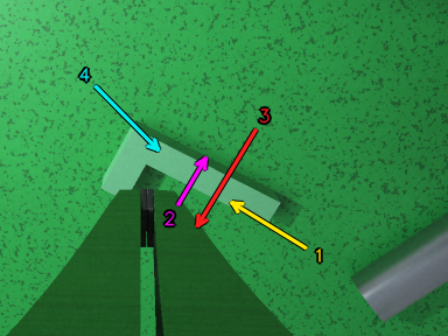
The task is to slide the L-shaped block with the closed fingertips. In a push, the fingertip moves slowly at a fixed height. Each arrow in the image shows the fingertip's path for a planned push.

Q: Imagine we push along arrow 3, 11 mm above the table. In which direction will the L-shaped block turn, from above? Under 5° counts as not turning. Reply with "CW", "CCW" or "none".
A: CW
